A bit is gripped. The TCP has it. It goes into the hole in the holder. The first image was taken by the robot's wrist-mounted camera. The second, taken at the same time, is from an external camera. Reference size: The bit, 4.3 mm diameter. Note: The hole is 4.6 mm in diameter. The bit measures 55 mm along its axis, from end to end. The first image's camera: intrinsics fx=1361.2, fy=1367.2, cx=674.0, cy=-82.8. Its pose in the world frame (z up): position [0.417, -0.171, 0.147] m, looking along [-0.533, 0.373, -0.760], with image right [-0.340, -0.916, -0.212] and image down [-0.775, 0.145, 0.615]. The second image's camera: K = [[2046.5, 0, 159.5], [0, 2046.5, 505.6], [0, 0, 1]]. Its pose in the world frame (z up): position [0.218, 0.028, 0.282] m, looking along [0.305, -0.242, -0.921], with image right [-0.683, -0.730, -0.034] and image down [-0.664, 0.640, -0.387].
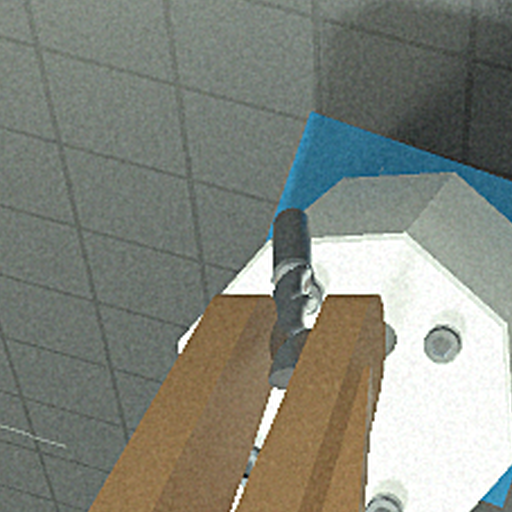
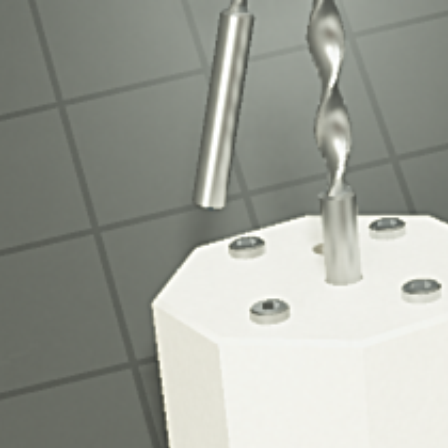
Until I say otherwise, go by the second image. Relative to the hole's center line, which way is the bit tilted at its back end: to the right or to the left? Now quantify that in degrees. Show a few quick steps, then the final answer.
Leading end at [208, 206]
20 mm back along its center line: [232, 48]
If it were straight, that would be at [191, 52]
The difference has a component of 40.5 px to the right
At about 8.12 px/mm, that's 40.5 / 8.12 = 5.0 mm
Its back end leans asin(5.0 / 20) = 14° that way, so its leading end points to the left
Answer: 14° right
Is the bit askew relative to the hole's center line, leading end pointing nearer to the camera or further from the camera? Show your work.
If it were straight, the bit would be seen about 71° from end-on
It's seen about 78° from end-on
Its back end leans 78 - 71 = 7° further from the camera, so its leading end points nearer to the camera
Answer: nearer
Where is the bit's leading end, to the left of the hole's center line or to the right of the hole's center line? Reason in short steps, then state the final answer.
Leading end at [208, 206], hole at [330, 248]
Gap along the axis ≈ 3.7 mm
Pushed straight in, it lands at [211, 233]
Its miss has a component of 117.1 px to the left
Scale that way ≈ 7.97 px/mm
Offset = 117.1 / 7.97 = 14.7 mm
Answer: left
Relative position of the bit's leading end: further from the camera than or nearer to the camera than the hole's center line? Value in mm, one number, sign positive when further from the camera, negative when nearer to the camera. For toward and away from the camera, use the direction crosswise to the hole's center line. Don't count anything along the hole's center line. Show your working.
The second image: leading end at [208, 206], hole at [330, 248]
The first image: leading end at [291, 225], hole at [378, 339]
Let g be the gap along the axis, d the offset away from the second image's camera, and s the offset to the right in the second image
s ≈ -14.7 mm
In the second image it looks 6.6 mm out along the axis: 0.94 g + 0.35 d + 0.01 s = 6.6
In the first image it looks -5.1 mm out along the axis: 0.36 g - 0.92 d - 0.15 s = -5.1
Solving: g = 3.7 mm, d = 9.4 mm
Answer: 9.4
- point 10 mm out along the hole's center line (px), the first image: [358, 368]
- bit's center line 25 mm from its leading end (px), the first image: [293, 281]
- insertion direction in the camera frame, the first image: [0.00, -0.01, 1.00]
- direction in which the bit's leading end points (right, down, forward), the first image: [-0.28, -0.01, 0.96]
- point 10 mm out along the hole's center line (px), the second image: [323, 170]
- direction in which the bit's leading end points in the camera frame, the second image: [-0.14, 0.93, 0.35]
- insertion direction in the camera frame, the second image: [0.11, 0.88, 0.46]
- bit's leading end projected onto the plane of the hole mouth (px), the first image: [300, 217]
